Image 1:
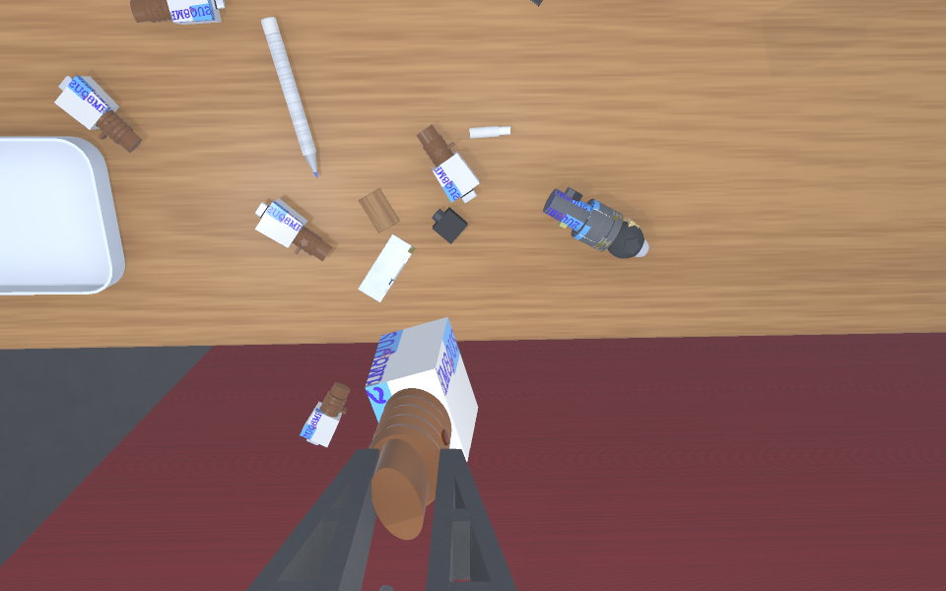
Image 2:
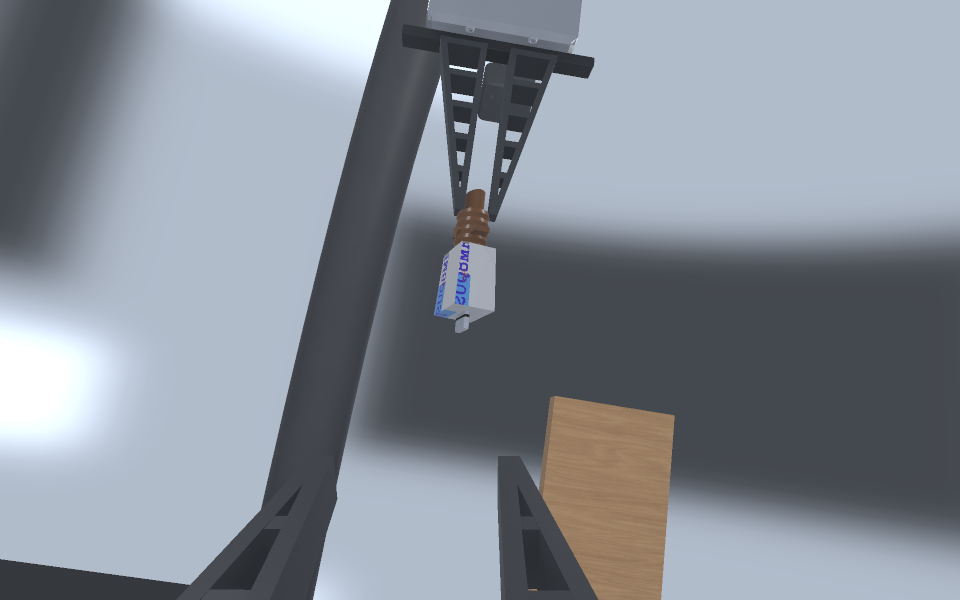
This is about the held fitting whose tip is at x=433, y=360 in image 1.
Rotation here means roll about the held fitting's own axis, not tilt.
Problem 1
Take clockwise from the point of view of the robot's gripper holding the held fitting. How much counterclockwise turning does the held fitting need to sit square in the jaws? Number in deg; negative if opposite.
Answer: -17

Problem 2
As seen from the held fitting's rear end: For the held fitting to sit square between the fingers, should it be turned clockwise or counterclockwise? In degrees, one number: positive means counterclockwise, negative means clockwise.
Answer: -17

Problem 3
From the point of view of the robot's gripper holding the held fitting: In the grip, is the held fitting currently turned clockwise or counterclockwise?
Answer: counterclockwise

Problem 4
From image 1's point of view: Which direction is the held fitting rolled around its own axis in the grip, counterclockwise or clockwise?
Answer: counterclockwise
